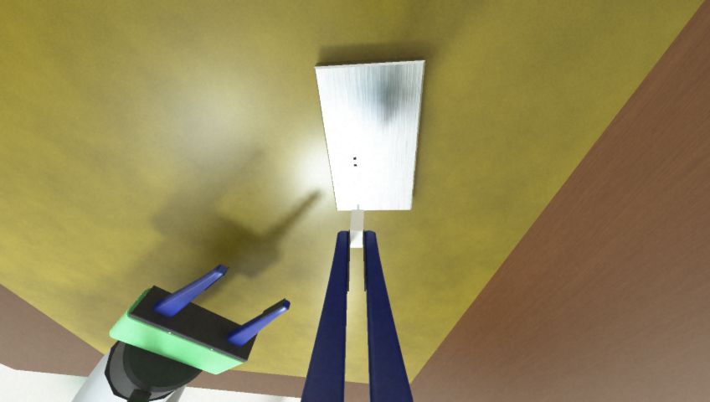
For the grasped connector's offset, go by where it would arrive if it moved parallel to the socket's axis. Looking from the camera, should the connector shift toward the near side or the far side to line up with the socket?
Near side

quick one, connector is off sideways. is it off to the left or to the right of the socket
to the right

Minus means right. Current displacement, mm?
-5.1 mm

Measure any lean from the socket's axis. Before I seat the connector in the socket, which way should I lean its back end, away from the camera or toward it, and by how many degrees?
Away from the camera, by 3 degrees.

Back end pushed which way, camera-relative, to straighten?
Away from the camera.
